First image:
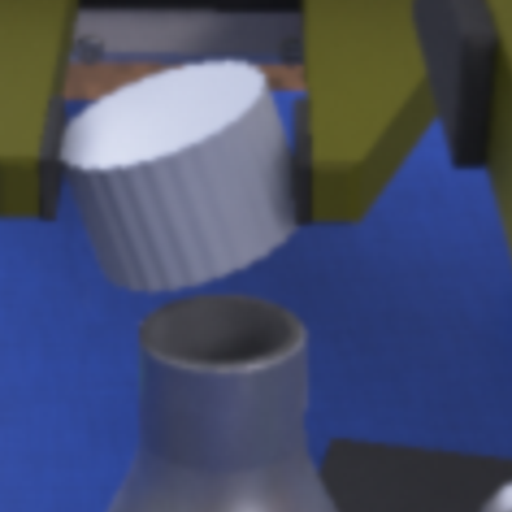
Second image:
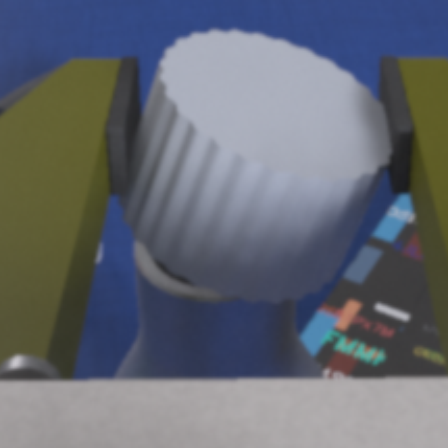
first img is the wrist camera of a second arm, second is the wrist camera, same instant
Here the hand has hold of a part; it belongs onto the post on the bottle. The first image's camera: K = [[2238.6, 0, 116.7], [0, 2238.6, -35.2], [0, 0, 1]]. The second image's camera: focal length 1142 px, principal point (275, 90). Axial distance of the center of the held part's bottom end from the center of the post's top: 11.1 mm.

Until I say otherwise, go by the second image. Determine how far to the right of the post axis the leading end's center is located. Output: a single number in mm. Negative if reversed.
2.2
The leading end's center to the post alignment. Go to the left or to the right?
left
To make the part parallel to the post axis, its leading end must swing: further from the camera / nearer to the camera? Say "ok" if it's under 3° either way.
ok
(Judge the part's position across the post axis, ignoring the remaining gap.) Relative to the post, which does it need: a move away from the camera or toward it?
away
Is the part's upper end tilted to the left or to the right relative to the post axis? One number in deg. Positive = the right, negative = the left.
19
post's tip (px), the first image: (221, 329)
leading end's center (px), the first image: (204, 233)
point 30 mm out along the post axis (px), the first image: (220, 130)
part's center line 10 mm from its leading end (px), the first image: (181, 172)
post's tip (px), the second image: (215, 242)
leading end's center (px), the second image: (231, 218)
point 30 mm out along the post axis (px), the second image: (212, 64)
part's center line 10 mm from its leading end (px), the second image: (256, 159)
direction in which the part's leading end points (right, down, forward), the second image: [-0.33, 0.81, 0.49]
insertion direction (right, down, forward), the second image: [-0.01, 0.84, 0.55]
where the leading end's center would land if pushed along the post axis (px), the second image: (232, 281)
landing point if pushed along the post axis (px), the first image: (204, 303)
